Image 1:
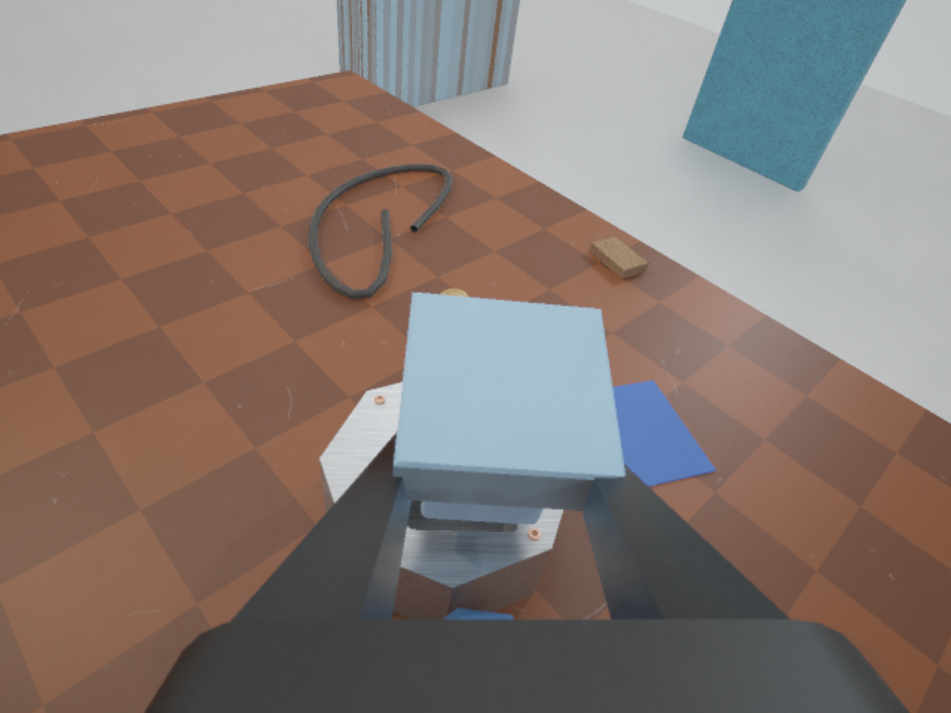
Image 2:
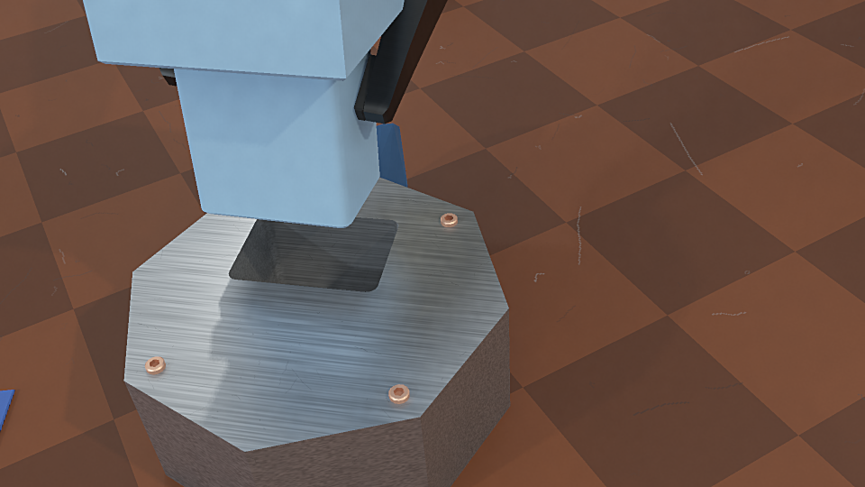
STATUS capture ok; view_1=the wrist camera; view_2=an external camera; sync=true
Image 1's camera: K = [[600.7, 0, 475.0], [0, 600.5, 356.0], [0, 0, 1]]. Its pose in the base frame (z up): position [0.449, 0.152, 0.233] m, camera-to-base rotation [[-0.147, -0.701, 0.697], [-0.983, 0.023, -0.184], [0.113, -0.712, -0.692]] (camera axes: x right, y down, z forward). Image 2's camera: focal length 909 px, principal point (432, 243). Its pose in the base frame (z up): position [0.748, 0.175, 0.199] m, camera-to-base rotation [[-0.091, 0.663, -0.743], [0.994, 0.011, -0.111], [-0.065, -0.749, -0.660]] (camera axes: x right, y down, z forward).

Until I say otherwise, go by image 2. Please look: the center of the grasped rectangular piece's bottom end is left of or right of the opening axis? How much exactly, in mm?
Left, 2.8 mm
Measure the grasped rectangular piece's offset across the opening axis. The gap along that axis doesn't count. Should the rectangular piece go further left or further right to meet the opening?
right
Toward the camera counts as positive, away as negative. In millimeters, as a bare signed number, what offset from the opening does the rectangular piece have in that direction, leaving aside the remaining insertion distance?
-5.9
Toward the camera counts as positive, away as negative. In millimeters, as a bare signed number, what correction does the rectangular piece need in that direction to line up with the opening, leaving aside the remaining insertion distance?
5.9
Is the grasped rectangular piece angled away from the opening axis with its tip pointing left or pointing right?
Left
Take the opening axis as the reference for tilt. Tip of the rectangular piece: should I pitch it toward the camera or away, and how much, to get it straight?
Away, 7°
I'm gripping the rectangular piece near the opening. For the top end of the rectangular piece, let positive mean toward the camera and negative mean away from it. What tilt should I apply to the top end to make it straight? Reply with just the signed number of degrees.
7
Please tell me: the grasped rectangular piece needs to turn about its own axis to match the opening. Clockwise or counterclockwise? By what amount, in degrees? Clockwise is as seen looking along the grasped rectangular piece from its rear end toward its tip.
Counterclockwise, 2 degrees
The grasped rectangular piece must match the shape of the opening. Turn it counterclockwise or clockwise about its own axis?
Counterclockwise
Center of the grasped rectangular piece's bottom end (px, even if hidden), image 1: (480, 484)
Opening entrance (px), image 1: (461, 496)
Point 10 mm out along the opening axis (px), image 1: (464, 481)
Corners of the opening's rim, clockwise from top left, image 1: (408, 463), (512, 466), (518, 532), (405, 529)
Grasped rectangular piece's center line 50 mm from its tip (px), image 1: (501, 408)
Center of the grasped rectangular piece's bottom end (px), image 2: (293, 195)
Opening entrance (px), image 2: (315, 248)
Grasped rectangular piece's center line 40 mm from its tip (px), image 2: (273, 50)
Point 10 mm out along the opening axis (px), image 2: (309, 220)
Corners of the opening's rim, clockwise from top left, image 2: (261, 209), (400, 220), (375, 293), (225, 278)
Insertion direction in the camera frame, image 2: [0.07, 0.75, 0.66]
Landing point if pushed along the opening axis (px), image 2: (302, 237)
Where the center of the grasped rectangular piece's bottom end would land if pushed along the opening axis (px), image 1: (475, 506)
